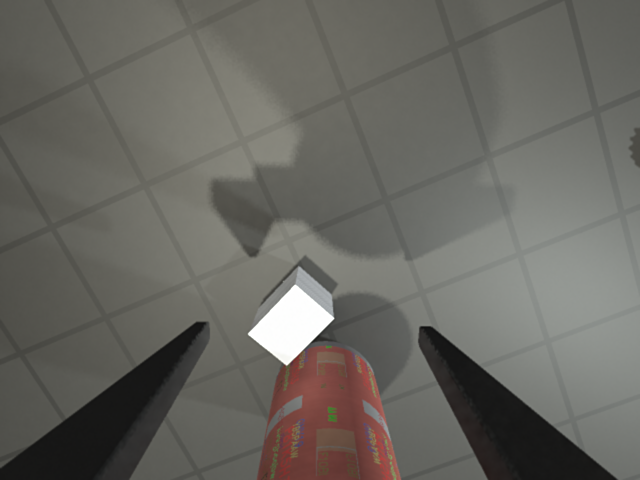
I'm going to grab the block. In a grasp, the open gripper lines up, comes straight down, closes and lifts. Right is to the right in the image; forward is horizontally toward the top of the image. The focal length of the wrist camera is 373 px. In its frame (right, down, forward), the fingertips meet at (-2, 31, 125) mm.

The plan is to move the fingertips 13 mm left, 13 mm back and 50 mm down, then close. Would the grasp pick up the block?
Yes

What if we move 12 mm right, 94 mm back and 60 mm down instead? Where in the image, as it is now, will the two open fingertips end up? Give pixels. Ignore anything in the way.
(274, 438) and (401, 441)

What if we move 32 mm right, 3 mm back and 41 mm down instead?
(308, 295) and (465, 299)

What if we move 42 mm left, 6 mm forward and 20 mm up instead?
(37, 343) and (287, 348)
